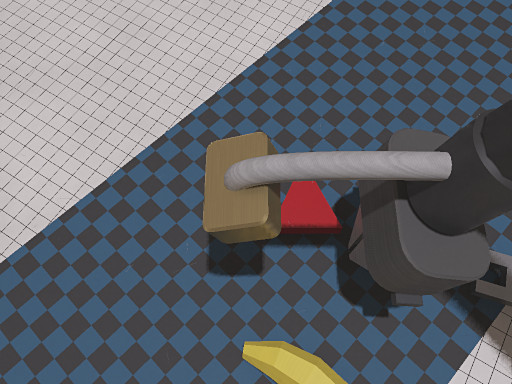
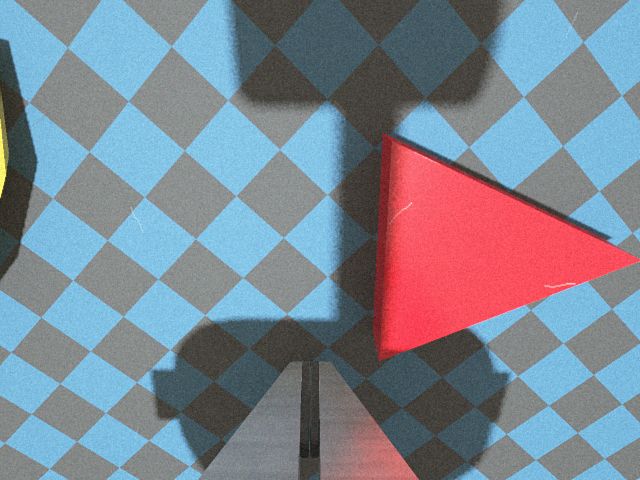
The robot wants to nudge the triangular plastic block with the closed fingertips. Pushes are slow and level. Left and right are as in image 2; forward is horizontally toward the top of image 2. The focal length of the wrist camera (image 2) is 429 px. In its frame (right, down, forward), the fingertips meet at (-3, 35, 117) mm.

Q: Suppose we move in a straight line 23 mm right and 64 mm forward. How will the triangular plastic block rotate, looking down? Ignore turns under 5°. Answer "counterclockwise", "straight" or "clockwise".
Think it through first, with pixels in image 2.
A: The push goes from (310, 368) to (411, 129).
In image 2, it goes mostly up.
The center of mass is at (461, 250).
The push's line passes left of the center of mass.
Pushing up, left of the center of mass, turns it clockwise.
Answer: clockwise

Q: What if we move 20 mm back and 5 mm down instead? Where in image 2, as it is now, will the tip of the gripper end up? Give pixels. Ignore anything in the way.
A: (310, 411)

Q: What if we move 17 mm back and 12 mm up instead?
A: (310, 449)

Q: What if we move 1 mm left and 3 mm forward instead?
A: (308, 360)
